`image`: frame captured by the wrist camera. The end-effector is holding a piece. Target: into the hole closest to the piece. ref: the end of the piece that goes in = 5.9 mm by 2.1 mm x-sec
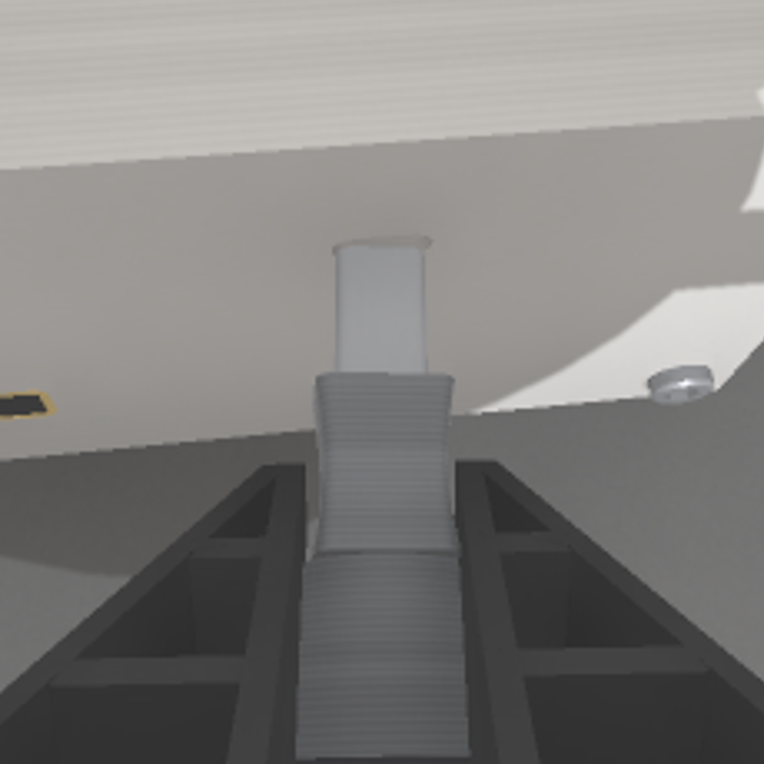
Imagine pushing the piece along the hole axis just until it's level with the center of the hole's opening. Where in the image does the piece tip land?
[379, 247]
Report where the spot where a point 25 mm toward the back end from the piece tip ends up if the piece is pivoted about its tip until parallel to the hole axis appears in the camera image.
[428, 648]
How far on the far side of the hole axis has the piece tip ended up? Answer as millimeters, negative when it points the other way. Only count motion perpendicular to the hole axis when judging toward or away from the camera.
0.0
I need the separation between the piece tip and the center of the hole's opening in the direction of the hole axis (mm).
0.4 mm
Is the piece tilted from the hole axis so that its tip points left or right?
Right
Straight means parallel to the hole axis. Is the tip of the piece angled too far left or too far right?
Too far right
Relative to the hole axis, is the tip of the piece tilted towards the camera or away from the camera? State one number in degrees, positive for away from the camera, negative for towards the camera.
1
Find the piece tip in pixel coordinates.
[380, 253]
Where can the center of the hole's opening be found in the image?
[382, 246]
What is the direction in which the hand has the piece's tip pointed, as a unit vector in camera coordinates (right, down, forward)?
[-0.02, -0.89, 0.46]
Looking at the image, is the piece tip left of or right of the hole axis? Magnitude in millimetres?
Left, 0.2 mm
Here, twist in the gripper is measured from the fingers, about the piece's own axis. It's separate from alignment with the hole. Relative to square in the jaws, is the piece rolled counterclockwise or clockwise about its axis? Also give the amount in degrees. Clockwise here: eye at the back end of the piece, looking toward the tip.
Clockwise, 5°
